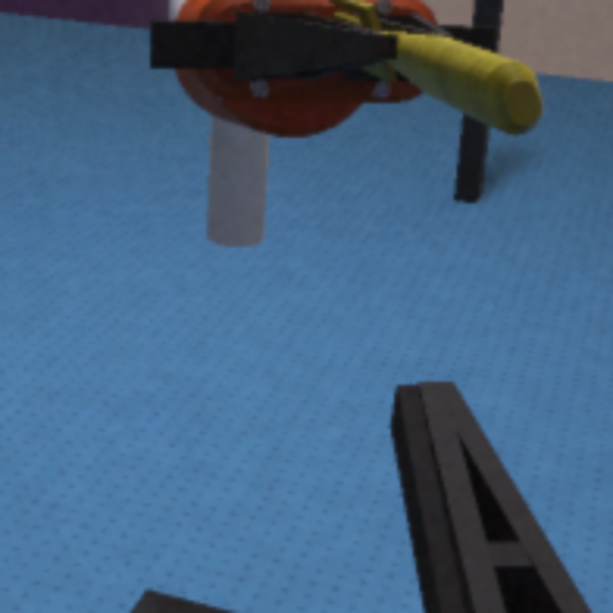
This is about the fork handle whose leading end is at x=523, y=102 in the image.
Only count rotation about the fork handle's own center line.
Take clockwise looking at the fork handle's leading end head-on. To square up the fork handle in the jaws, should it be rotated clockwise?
yes
